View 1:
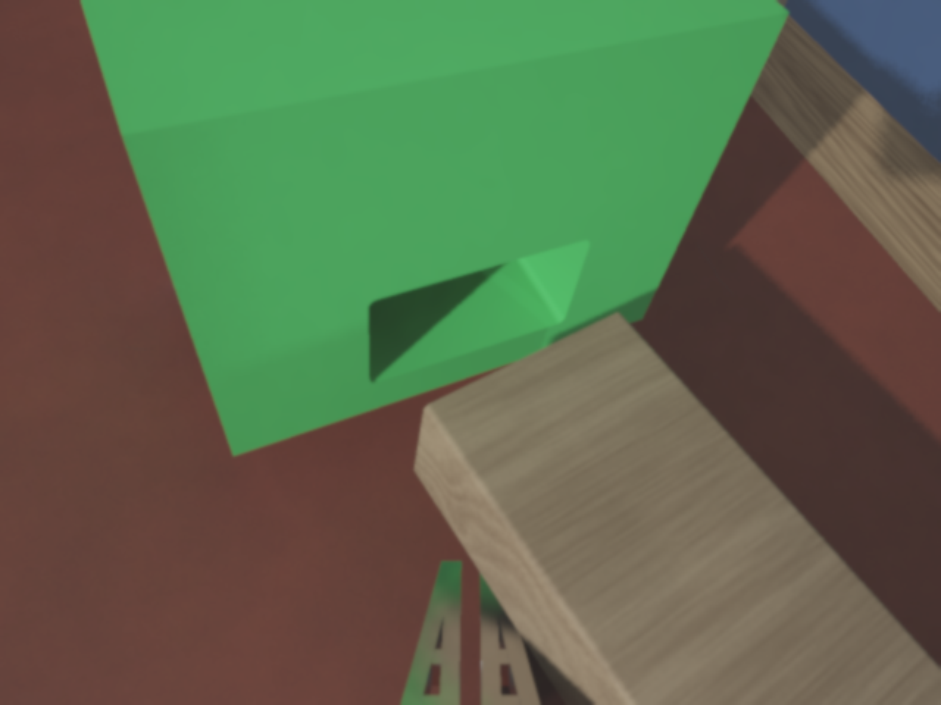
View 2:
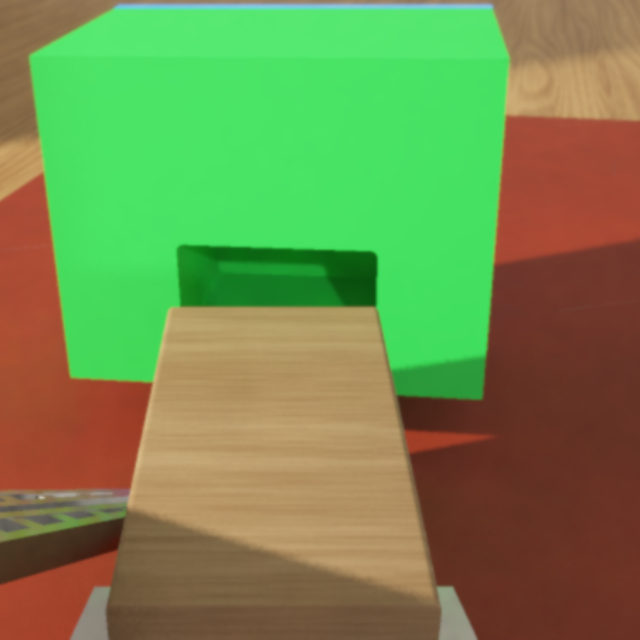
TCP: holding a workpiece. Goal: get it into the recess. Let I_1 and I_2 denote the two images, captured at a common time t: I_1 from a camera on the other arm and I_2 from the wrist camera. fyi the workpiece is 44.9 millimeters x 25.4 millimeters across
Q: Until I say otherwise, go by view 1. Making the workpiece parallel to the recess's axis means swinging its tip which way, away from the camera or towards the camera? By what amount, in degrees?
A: away, 4°
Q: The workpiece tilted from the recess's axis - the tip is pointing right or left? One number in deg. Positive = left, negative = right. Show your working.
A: Tip at (516, 391)
50 mm back along its center line: (688, 615)
If it were straight, that would be at (656, 634)
The difference has a component of 37.2 px right
At about 6.09 px/mm, that's 37.2 / 6.09 = 6.1 mm
Its back end leans asin(6.1 / 50) = 7° that way, so its tip points left
=> 7
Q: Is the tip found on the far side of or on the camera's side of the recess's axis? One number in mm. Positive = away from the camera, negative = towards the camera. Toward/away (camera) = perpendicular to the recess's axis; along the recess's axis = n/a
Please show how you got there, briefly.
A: View 1: tip at (516, 391), recess at (478, 313)
View 2: tip at (273, 358), recess at (276, 300)
Let g be the gap along the axis, d the offset away from view 1's camera, and s the offset to the right in view 1
s ≈ -1.2 mm
In view 1 it looks 17.1 mm out along the axis: 0.85 g + 0.53 d = 17.1
In view 2 it looks 3.3 mm across the axis (right is positive): 0.66 d + 0.75 s = 3.3
Solving: g = 16.1 mm, d = 6.4 mm
=> 6.4
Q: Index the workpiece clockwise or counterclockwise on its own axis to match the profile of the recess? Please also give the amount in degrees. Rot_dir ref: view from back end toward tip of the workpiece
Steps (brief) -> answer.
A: Across its tip, its midline runs from (418, 441) to (602, 348)
Matched to the recess, that would run from (418, 443) to (603, 346)
So it's rolled about 1° clockwise
=> counterclockwise, 1°
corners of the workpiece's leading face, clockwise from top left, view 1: (424, 406), (621, 310), (586, 380), (413, 472)
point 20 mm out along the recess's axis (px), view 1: (524, 392)
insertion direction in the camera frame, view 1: [-0.42, -0.76, 0.49]
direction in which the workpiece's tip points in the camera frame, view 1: [-0.55, -0.72, 0.42]
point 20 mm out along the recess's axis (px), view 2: (263, 340)
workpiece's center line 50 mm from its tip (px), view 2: (273, 502)
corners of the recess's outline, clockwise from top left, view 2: (175, 244), (378, 251), (375, 356), (182, 347)
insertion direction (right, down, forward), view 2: [0.14, -0.43, 0.89]
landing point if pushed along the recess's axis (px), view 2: (283, 325)
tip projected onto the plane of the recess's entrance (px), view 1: (481, 330)
